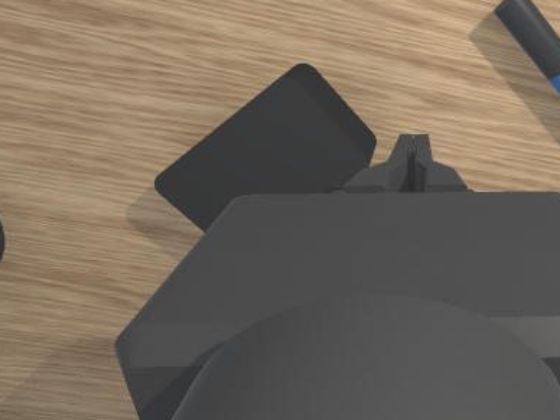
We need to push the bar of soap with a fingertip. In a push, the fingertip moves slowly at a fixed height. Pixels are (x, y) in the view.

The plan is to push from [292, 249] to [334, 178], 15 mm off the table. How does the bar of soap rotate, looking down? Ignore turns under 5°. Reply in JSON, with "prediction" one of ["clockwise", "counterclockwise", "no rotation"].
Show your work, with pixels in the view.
In the view, it goes mostly up.
The center of mass is at [271, 162].
The push's line passes right of the center of mass.
Pushing up, right of the center of mass, turns it counterclockwise.
Answer: {"prediction": "counterclockwise"}
